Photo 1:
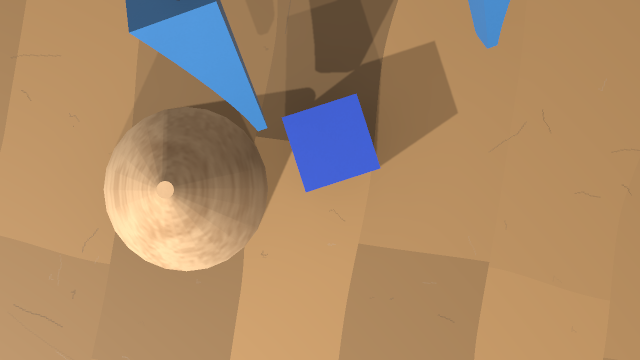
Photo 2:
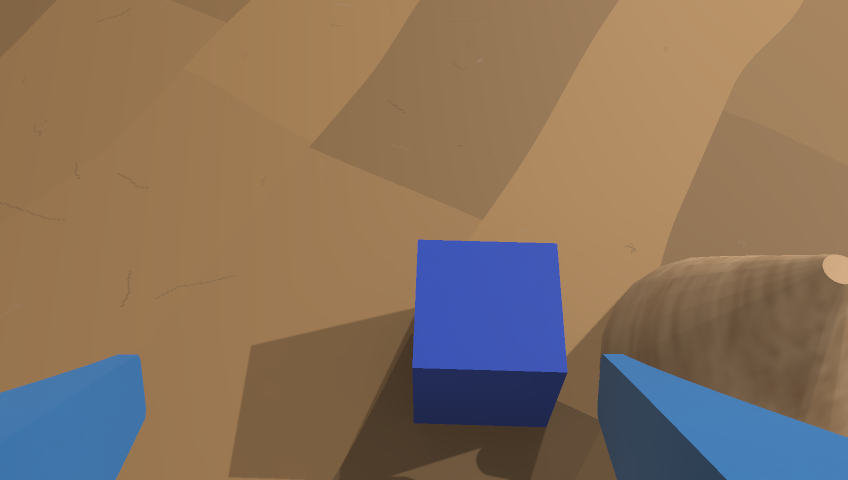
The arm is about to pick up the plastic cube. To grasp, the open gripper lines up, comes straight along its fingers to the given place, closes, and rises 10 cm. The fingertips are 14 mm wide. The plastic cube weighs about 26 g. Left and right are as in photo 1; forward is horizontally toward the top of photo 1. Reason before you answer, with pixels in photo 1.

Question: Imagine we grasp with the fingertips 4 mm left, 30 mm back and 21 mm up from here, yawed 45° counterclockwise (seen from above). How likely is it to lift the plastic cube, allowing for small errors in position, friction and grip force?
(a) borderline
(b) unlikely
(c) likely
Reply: Open fingertips: (314, 265) and (420, 44)
Their height above the table: 50 mm
Way in: clear.
Between the pads: nothing. They close 18 mm to the side of it.
Answer: b
